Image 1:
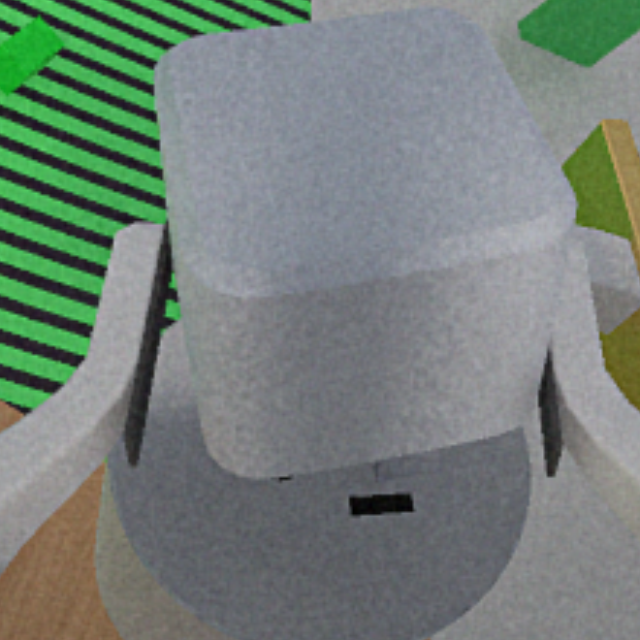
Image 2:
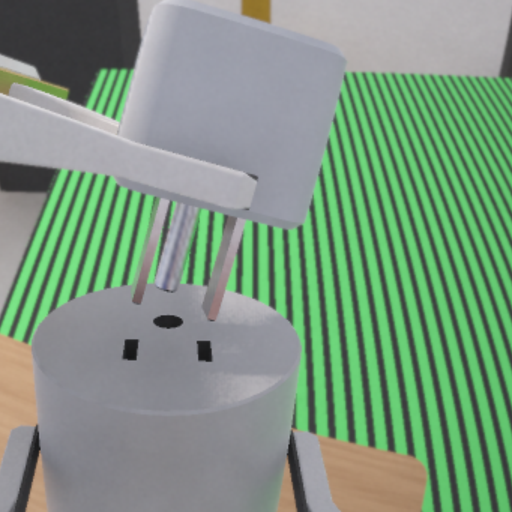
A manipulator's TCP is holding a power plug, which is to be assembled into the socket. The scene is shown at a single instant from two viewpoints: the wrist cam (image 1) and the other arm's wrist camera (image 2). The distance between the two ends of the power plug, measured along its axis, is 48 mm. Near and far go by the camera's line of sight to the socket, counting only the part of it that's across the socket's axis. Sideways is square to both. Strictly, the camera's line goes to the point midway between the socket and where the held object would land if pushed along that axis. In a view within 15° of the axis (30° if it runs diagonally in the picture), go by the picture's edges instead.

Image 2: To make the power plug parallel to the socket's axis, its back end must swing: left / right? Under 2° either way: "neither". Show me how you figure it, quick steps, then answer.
Tip at [168, 298]
30 mm back along its center line: [215, 131]
If it were straight, that would be at [171, 127]
The difference has a component of 44.7 px right
At about 6.03 px/mm, that's 44.7 / 6.03 = 7.4 mm
Its back end leans asin(7.4 / 30) = 14° that way, so its tip points left
Final answer: Left
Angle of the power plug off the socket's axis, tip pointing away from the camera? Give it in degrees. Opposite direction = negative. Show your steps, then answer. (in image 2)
If it were straight, the power plug would be seen about 65° from end-on
It's seen about 75° from end-on
Its back end leans 75 - 65 = 10° farther from the camera, so its tip points closer to the camera
Final answer: -10
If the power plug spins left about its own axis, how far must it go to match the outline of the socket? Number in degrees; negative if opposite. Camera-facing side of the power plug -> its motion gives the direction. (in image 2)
+5
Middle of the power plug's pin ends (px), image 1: [343, 435]
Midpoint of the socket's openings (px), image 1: [330, 456]
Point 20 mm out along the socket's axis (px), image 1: [368, 396]
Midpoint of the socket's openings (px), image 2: [167, 336]
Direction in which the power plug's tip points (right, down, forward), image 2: [-0.26, 0.96, 0.06]
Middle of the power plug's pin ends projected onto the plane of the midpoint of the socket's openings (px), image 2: [167, 336]
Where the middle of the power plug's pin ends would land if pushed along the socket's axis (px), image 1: [329, 456]
